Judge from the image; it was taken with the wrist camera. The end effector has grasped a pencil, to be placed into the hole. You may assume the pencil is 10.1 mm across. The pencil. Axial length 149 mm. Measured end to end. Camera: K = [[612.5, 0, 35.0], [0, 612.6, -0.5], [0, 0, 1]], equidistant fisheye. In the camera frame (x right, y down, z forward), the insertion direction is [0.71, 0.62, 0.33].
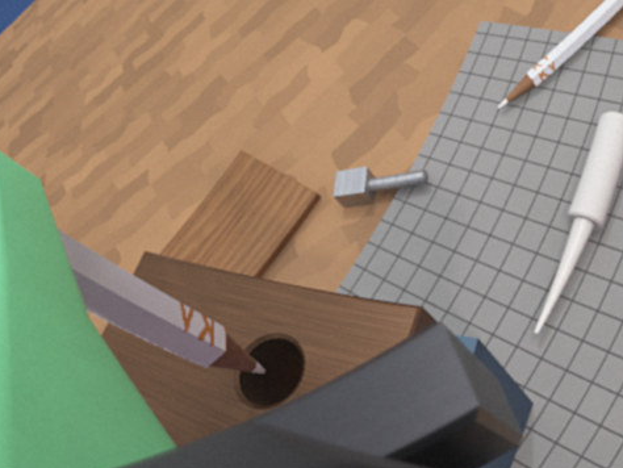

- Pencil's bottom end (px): [263, 371]
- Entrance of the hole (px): [268, 370]
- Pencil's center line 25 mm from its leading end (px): [201, 341]
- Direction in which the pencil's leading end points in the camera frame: [0.71, 0.62, 0.33]
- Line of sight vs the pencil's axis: 33.2°
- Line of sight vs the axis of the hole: 32.9°
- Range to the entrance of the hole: 14.8 cm
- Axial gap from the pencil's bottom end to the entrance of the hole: 2.0 mm
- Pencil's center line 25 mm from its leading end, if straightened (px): [201, 341]
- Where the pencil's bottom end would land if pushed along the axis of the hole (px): [267, 373]

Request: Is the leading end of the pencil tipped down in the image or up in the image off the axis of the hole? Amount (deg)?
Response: 0.0°

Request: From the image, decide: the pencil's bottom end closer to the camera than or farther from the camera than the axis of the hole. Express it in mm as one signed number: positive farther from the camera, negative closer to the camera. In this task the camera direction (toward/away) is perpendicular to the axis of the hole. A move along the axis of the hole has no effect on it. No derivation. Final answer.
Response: -0.2
